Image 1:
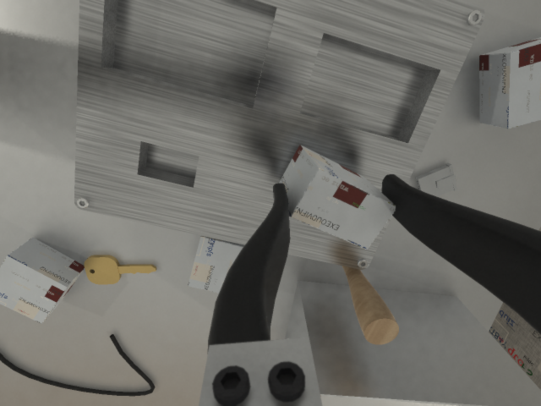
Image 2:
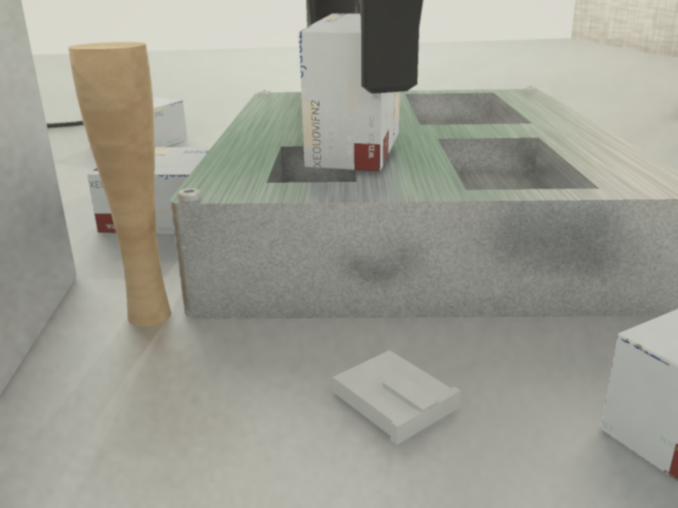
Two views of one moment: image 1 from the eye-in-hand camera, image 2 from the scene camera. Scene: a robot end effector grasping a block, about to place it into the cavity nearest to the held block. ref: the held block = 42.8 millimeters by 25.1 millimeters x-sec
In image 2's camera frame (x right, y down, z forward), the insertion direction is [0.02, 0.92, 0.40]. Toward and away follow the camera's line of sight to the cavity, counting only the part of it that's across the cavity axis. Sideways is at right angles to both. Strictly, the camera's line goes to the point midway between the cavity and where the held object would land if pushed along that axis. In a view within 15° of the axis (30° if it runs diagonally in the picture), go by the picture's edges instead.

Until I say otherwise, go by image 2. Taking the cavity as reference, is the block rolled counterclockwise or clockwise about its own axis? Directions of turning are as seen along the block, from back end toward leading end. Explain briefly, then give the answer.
Across its leading end, its midline runs from (320, 147) to (390, 151)
Matched to the cavity, that would run from (319, 149) to (390, 148)
So it's rolled about 12° clockwise
Final answer: clockwise
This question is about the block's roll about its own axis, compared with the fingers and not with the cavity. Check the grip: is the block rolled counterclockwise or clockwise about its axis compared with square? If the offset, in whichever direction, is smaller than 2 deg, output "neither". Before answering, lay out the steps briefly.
Across its leading end, its midline runs from (320, 147) to (390, 151)
Square in the fingers, that would run from (321, 153) to (387, 145)
So it's rolled about 31° clockwise
Final answer: clockwise
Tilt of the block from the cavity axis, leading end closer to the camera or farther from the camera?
farther
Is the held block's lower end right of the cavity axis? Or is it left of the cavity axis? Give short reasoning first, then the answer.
Leading end at (355, 149), cavity at (314, 162)
Gap along the axis ≈ 2.0 mm
Pushed straight in, it lands at (355, 154)
Its miss has a component of 40.3 px right
Scale that way ≈ 2.86 px/mm
Offset = 40.3 / 2.86 = 14.1 mm
Final answer: right
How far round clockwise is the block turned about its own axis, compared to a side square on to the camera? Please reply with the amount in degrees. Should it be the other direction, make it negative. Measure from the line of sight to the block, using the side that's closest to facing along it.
+12
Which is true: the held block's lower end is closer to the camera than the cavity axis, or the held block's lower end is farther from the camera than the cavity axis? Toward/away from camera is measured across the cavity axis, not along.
farther
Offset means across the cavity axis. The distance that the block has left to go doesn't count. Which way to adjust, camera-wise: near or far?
Near.
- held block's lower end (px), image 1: (321, 179)
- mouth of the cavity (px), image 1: (327, 203)
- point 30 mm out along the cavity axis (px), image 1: (340, 226)
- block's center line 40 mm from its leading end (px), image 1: (342, 209)
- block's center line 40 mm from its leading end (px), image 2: (354, 31)
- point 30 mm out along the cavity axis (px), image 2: (312, 72)
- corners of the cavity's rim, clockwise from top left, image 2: (280, 146), (355, 145), (356, 181), (266, 182)
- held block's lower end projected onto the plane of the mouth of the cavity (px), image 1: (320, 178)
